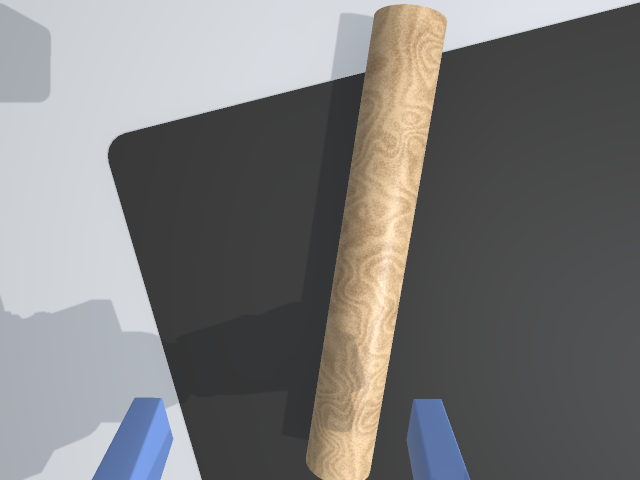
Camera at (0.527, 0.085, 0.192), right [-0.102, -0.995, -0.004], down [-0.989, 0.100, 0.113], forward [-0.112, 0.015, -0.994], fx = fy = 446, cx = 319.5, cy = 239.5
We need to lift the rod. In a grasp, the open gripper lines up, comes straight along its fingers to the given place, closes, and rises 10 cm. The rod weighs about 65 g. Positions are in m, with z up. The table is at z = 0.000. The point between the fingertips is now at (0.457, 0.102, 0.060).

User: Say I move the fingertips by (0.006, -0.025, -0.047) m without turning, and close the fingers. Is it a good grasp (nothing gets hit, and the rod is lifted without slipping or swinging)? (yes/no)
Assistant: yes

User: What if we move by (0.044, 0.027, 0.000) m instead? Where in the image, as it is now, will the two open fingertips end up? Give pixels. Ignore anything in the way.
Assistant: (59, 288) and (308, 289)
